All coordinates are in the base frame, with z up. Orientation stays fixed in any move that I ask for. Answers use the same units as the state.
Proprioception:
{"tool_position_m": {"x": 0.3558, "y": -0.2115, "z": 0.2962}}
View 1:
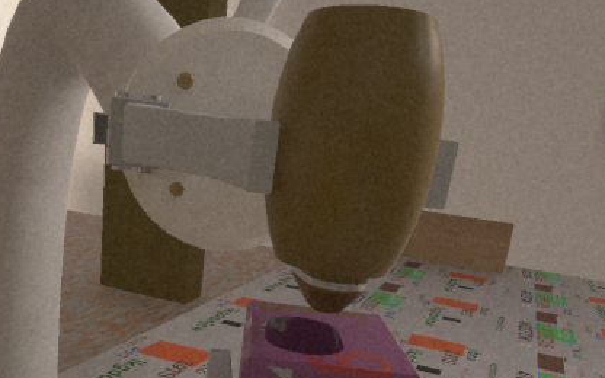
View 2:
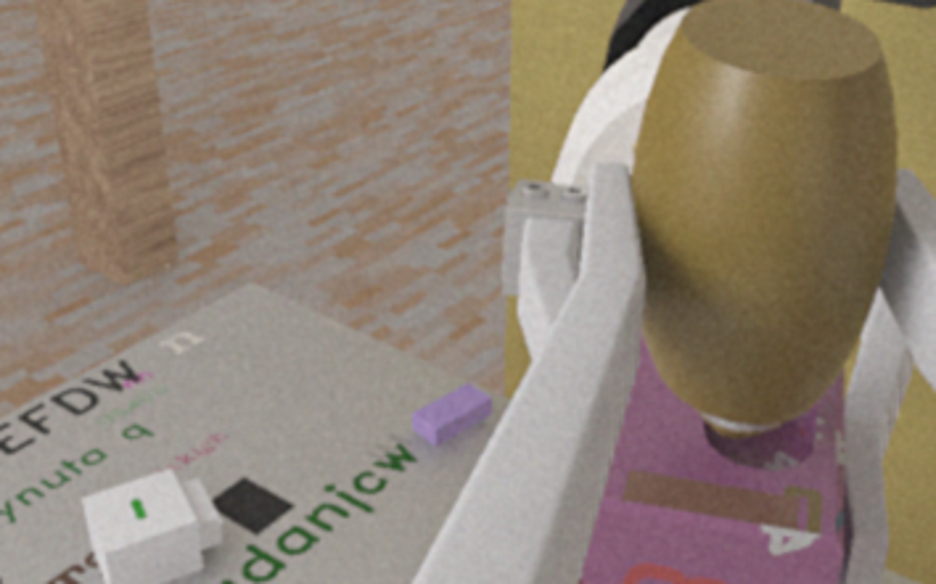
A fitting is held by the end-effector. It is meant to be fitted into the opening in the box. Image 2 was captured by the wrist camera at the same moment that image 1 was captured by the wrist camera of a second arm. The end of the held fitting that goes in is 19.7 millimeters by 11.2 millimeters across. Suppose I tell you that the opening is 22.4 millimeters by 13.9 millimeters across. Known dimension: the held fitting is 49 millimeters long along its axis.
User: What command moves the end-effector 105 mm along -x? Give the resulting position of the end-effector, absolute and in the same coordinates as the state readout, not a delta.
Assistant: {"x": 0.2508, "y": -0.2115, "z": 0.2962}
